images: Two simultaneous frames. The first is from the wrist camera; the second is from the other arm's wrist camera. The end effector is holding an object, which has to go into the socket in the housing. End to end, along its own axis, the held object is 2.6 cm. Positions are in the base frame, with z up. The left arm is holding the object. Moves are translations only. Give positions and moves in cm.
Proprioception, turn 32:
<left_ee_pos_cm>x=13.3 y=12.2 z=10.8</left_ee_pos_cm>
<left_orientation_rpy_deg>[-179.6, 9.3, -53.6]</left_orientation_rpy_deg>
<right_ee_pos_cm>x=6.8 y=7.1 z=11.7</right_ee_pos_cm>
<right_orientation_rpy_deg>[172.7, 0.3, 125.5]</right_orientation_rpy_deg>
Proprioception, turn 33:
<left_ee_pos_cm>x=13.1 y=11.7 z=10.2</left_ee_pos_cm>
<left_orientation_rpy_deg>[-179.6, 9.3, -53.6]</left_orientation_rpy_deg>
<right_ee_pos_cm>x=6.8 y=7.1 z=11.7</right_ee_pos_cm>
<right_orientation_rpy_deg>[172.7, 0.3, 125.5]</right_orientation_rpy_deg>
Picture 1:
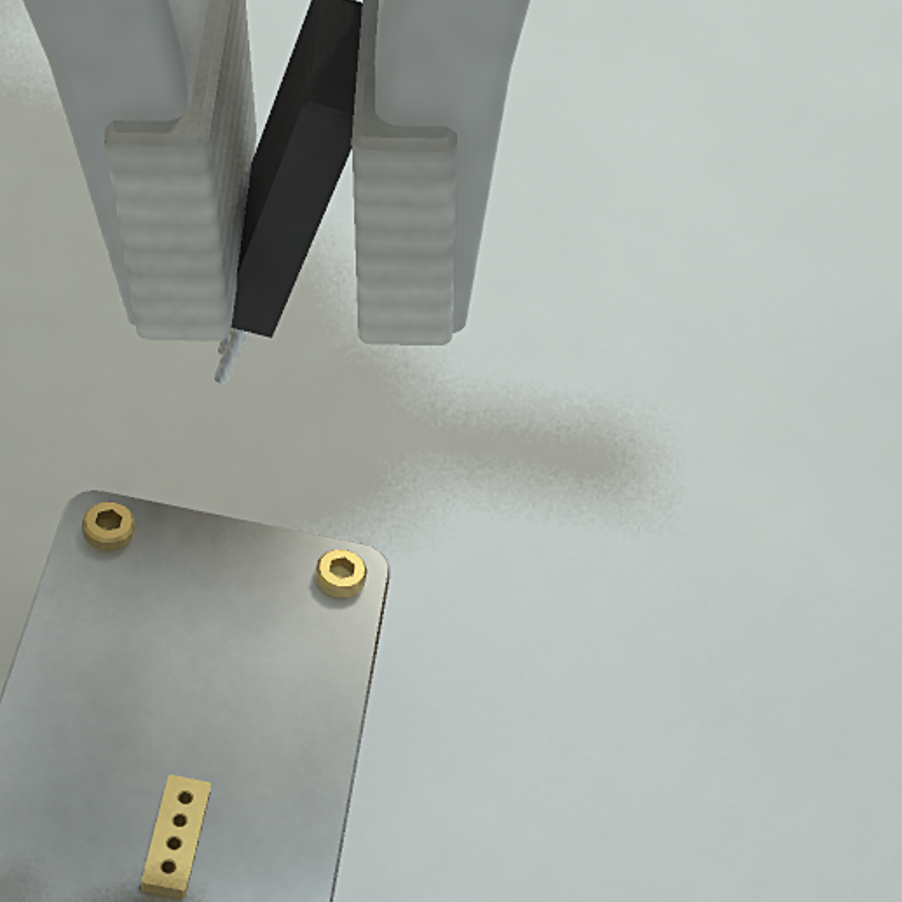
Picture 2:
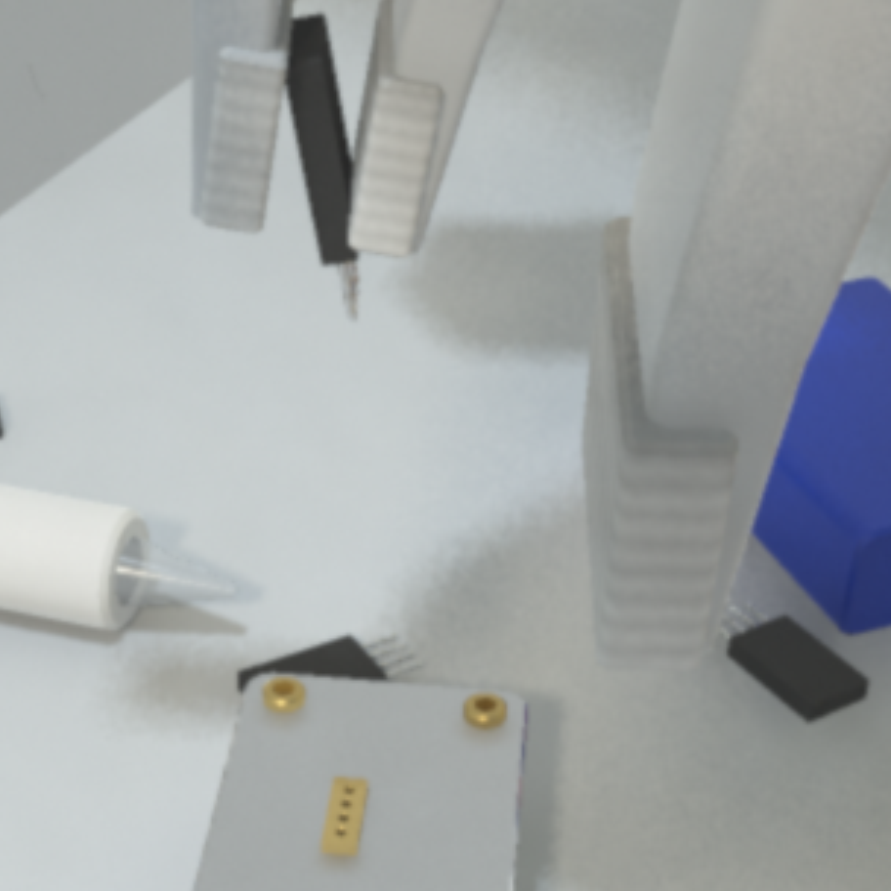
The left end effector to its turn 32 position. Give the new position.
x=13.3 y=12.2 z=10.8
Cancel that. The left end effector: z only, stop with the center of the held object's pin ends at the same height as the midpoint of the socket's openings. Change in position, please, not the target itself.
x=0.0 y=0.0 z=-6.9
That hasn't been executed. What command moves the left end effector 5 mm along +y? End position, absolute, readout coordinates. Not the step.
x=13.1 y=12.2 z=10.2
